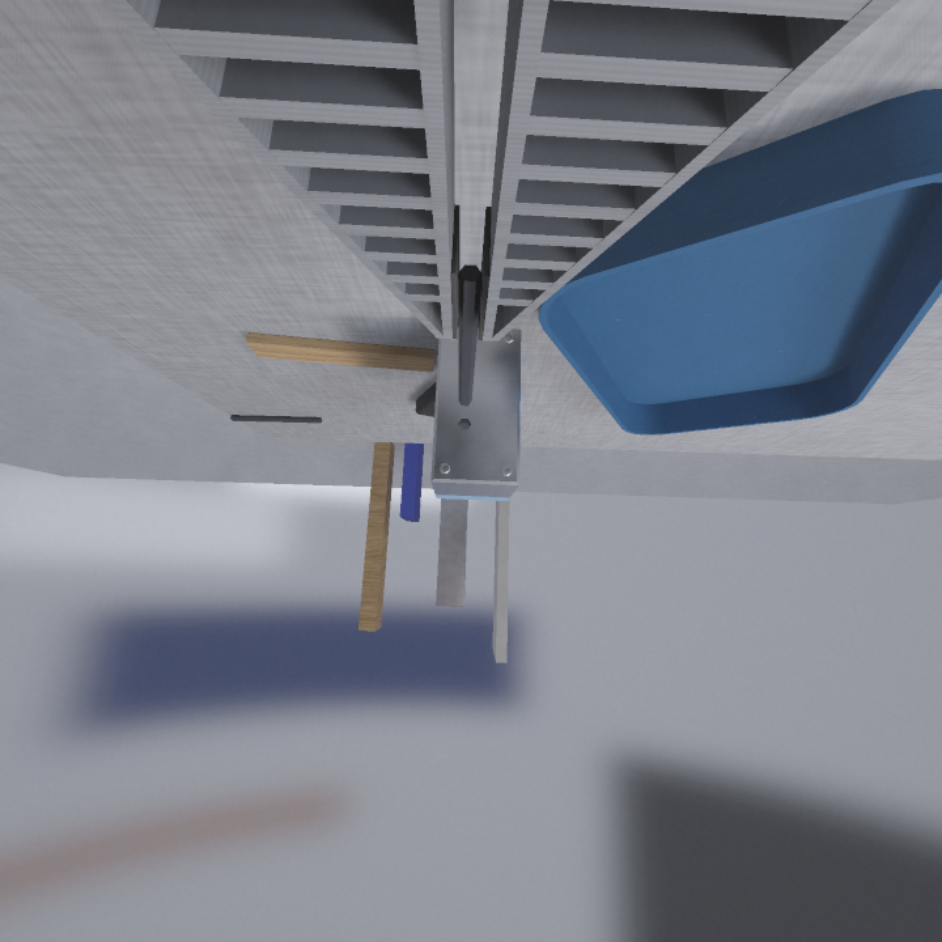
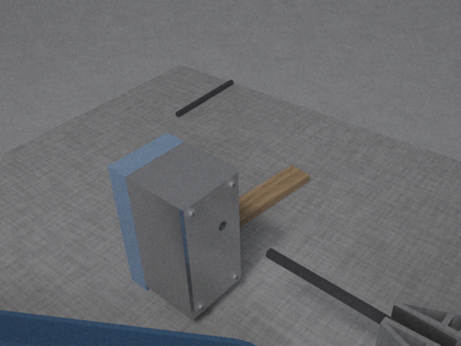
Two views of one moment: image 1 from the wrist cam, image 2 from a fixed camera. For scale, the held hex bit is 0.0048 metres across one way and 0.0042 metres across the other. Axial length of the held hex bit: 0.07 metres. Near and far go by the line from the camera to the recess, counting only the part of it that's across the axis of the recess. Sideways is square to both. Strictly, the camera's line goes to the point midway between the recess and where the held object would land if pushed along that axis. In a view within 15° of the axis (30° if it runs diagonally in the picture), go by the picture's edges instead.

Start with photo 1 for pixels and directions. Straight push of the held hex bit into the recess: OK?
Yes. It's lined up and straight, so push it straight in.
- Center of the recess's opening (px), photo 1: (464, 424)
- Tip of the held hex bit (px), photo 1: (465, 400)
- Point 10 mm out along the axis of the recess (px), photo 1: (464, 416)
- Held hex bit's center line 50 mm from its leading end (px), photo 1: (468, 326)
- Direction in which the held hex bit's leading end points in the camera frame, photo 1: [-0.03, 0.22, 0.98]
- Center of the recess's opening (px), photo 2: (222, 225)
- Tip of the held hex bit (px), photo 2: (268, 252)
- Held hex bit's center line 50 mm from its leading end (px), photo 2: (375, 314)
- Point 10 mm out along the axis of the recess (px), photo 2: (239, 235)
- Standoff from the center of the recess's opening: 26.0 mm
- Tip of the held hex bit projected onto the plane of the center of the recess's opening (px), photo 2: (223, 225)
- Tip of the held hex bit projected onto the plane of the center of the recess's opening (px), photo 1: (464, 423)
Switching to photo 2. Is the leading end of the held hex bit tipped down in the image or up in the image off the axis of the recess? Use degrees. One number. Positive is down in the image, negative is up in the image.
0
